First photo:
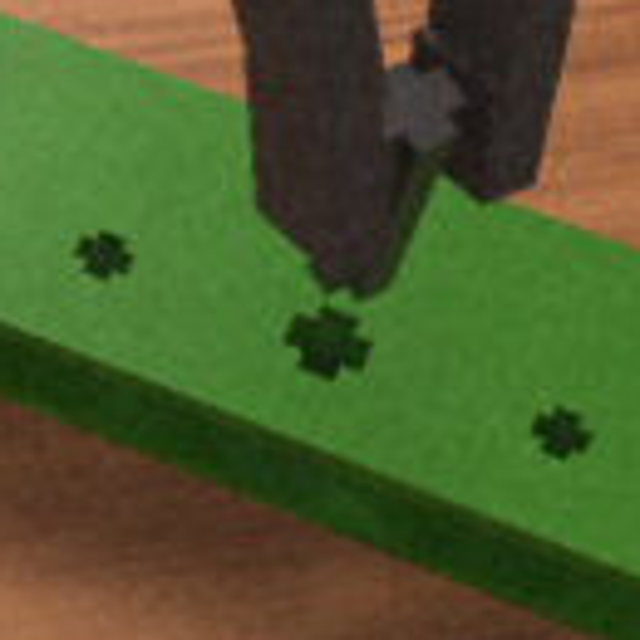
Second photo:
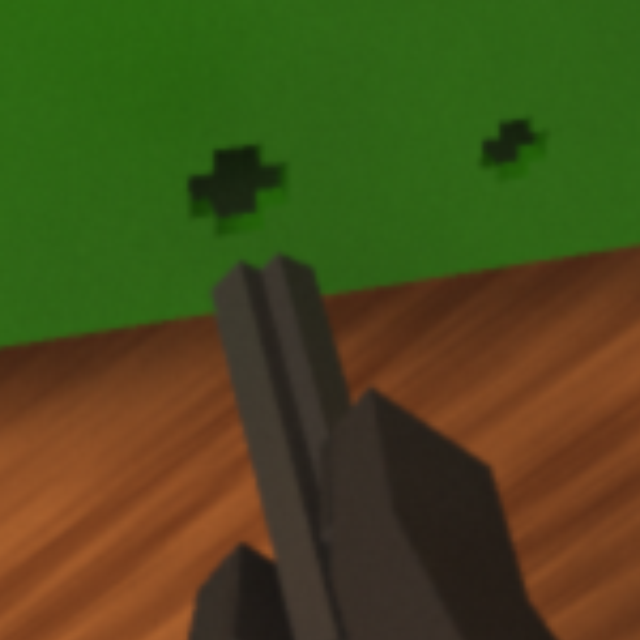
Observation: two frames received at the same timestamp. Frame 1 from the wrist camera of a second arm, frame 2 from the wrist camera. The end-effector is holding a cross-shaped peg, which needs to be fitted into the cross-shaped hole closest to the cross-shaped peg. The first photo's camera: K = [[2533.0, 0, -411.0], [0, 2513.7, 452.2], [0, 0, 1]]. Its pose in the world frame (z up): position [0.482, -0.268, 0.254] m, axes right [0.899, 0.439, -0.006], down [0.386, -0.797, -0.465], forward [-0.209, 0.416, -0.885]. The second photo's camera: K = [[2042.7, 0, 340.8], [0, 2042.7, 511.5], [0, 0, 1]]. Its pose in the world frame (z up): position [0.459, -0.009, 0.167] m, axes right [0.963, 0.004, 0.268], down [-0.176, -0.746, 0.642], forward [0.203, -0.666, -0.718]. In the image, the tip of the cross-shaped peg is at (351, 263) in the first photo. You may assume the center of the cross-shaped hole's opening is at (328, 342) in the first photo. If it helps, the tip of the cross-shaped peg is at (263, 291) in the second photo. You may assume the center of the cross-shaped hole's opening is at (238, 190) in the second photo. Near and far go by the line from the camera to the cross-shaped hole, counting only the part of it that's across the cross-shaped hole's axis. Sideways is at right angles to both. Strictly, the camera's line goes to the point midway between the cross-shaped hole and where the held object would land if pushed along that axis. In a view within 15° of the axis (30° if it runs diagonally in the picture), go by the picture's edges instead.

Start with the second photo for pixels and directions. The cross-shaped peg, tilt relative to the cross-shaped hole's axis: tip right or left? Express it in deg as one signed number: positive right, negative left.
6
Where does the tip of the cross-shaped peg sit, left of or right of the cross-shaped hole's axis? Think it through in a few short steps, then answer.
Tip at (263, 291), cross-shaped hole at (238, 190)
Gap along the axis ≈ 15.3 mm
Pushed straight in, it lands at (222, 194)
Its miss has a component of 16.5 px left
Scale that way ≈ 11.23 px/mm
Offset = 16.5 / 11.23 = 1.5 mm
Final answer: Left
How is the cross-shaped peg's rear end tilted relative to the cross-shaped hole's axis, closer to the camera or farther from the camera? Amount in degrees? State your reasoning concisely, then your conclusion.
If it were straight, the cross-shaped peg would be seen about 38° from end-on
It's seen about 48° from end-on
Its rear end leans 48 - 38 = 10° farther from the camera, so its tip points closer to the camera
Final answer: Farther, 10°
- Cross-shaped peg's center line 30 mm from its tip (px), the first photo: (398, 140)
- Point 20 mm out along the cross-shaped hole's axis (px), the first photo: (378, 244)
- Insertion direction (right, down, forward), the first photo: [0.01, 0.47, 0.89]
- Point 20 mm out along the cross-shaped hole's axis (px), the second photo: (295, 319)
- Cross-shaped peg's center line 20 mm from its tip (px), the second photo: (313, 477)
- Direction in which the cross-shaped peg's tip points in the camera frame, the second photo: [-0.22, -0.79, 0.58]
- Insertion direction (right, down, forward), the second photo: [-0.27, -0.64, 0.72]
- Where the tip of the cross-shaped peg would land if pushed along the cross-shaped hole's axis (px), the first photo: (314, 338)
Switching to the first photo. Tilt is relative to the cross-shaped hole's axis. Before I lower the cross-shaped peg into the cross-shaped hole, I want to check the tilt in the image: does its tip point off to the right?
Yes
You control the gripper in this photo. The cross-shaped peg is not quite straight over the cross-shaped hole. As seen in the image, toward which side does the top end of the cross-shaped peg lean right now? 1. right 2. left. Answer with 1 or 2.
2
